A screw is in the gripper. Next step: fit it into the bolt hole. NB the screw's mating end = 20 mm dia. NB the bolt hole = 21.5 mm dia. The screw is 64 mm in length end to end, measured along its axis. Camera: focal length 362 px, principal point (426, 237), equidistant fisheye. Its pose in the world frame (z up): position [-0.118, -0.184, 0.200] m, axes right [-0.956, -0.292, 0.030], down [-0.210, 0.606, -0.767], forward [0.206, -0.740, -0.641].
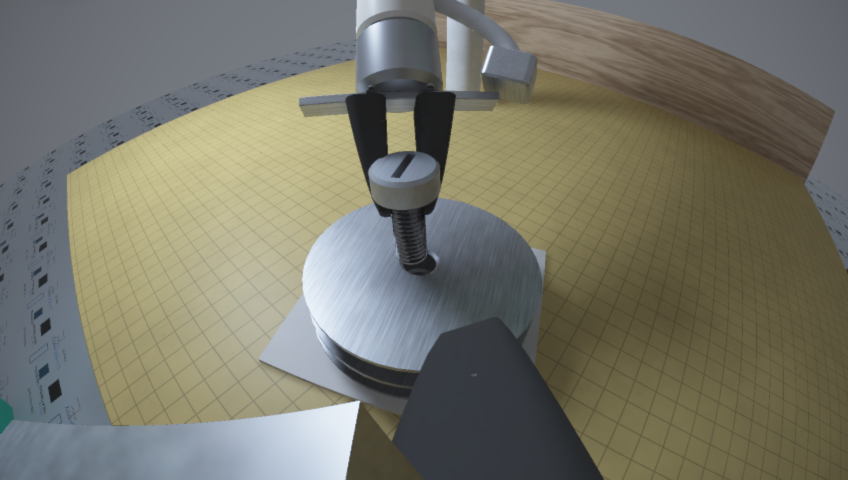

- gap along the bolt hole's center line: 3.5 mm

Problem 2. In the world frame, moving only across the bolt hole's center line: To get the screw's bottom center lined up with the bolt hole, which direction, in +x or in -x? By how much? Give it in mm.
-x, 5.4 mm
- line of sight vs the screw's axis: 47°
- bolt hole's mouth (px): (419, 261)
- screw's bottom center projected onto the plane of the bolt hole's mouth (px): (411, 259)

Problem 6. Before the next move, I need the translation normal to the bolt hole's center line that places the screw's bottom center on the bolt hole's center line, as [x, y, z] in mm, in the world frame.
[-5.4, 0.7, 0.0]

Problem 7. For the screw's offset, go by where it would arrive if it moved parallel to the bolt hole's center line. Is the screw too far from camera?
Yes

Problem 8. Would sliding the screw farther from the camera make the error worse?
Yes
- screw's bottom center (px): (411, 254)

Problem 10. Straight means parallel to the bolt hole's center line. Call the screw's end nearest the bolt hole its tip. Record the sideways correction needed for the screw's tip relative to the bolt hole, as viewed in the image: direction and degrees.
Left, 4°

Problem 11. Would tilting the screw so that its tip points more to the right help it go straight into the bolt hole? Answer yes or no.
no

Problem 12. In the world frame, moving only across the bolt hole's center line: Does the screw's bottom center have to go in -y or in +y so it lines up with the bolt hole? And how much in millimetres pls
+y, 0.7 mm

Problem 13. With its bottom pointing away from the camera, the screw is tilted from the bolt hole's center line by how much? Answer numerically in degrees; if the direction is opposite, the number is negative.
0
